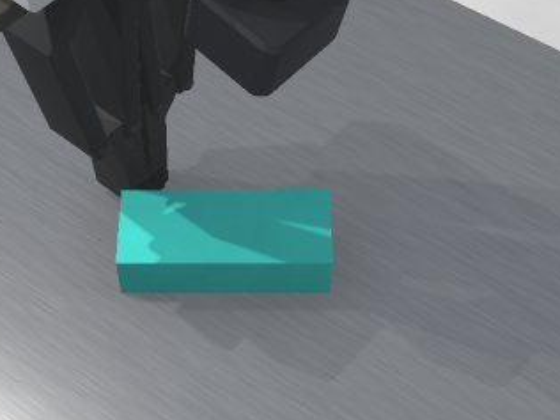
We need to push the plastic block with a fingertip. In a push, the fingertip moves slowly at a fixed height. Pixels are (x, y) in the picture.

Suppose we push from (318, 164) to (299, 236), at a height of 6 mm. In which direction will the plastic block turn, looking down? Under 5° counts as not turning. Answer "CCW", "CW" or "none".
CW
